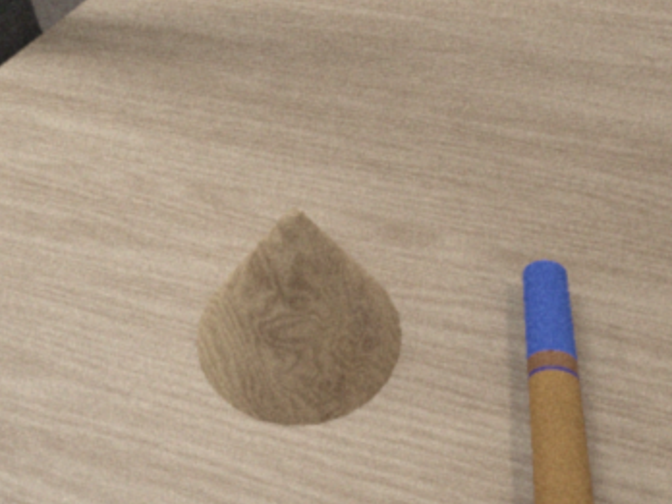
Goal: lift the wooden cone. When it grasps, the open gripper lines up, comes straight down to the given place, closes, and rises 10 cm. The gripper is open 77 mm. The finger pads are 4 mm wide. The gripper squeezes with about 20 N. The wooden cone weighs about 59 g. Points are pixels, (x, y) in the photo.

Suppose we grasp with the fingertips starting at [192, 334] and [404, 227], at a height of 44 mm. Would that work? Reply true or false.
false
